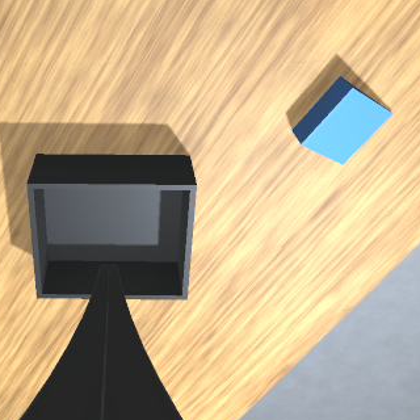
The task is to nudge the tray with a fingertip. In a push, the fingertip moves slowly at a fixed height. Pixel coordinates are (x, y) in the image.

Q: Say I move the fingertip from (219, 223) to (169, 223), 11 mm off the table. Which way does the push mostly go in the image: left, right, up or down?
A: left

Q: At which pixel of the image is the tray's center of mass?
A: (112, 223)

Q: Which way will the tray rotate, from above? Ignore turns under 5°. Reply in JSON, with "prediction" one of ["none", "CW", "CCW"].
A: {"prediction": "none"}
